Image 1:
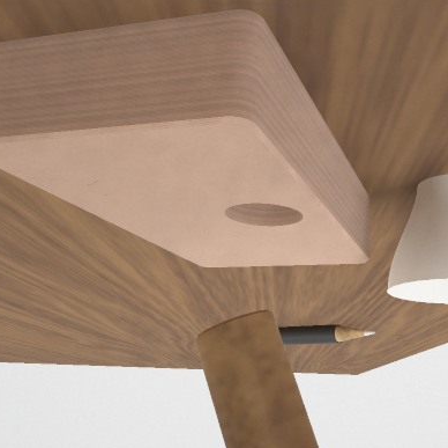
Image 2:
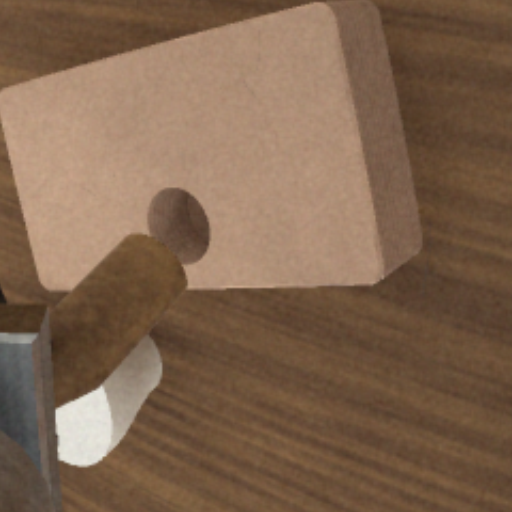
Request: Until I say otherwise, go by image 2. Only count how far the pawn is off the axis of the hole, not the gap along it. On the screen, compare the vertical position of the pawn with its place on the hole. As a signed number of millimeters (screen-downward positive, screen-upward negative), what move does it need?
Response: -4.9 mm
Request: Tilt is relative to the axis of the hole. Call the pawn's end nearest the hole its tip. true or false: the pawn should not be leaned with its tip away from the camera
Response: false
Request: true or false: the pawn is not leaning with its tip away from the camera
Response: true
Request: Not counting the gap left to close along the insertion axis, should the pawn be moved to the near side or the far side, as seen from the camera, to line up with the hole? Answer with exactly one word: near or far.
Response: far
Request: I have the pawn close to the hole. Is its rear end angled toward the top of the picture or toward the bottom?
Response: Bottom
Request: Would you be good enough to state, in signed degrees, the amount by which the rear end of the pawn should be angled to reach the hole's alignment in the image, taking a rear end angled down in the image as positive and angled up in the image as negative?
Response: -19°
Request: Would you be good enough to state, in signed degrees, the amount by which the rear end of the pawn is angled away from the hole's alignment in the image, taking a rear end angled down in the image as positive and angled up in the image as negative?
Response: +19°
